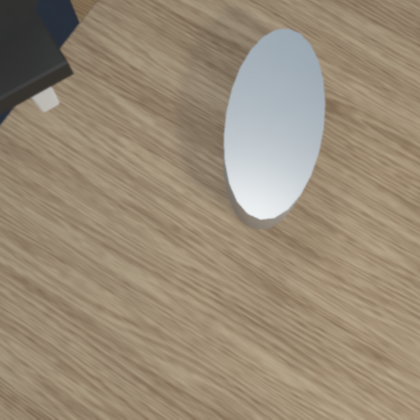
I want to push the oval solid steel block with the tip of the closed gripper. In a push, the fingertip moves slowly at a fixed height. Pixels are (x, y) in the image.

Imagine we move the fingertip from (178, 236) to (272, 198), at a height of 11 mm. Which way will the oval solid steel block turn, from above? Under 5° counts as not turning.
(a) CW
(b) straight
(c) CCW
c
